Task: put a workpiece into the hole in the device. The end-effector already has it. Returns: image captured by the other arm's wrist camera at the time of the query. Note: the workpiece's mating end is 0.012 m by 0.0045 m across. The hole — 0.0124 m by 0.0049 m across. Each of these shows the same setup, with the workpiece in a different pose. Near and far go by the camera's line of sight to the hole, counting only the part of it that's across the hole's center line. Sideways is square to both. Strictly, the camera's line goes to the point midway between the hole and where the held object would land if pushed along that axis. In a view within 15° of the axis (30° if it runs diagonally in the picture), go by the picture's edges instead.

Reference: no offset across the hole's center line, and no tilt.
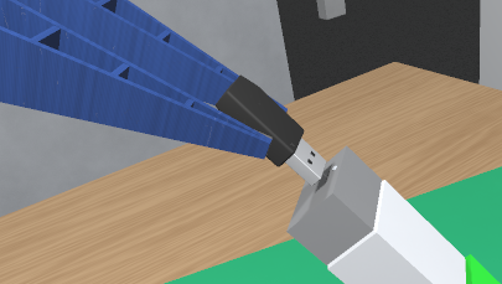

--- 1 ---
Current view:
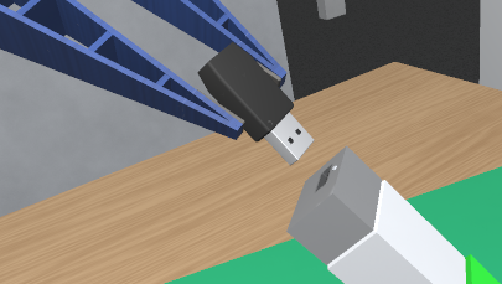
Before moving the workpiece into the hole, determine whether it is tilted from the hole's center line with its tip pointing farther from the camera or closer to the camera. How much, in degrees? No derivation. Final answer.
Closer, 3°
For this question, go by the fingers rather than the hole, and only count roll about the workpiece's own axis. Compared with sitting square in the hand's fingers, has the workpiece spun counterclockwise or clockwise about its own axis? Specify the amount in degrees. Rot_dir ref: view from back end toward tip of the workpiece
Counterclockwise, 17°
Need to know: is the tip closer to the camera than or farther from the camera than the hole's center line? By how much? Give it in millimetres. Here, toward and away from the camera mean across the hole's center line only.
Closer, 0.7 mm
